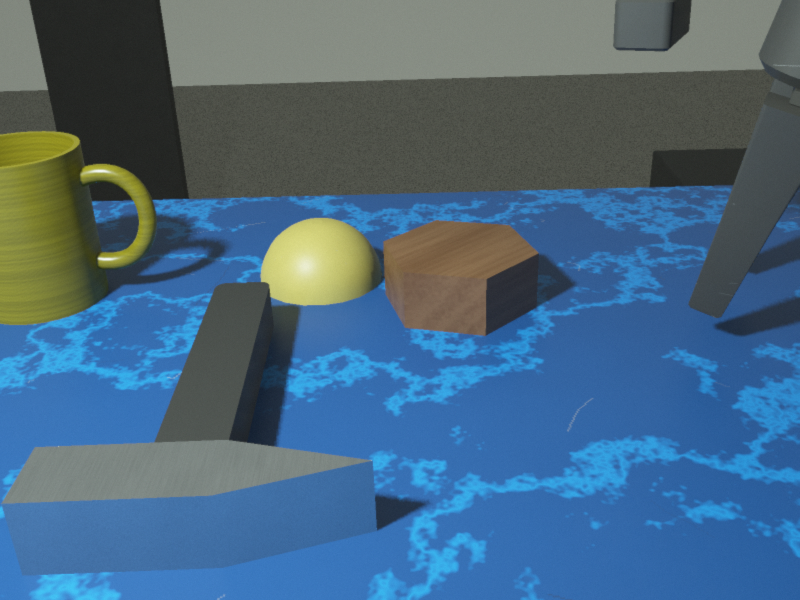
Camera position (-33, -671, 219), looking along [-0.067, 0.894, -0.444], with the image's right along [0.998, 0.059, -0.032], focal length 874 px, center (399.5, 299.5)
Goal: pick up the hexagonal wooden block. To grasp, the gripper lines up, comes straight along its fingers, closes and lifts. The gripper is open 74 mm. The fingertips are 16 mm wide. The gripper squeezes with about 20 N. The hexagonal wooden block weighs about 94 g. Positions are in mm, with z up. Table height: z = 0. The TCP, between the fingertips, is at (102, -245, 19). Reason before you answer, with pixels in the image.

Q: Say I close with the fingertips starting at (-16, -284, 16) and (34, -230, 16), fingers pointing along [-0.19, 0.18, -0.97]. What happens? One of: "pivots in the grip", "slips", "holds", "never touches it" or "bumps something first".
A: Open fingertips: (491, 319) and (581, 273)
Their height above the table: 16 mm
Way in: clear.
Between the pads: nothing. They close 2 mm to the side of it.
Answer: never touches it
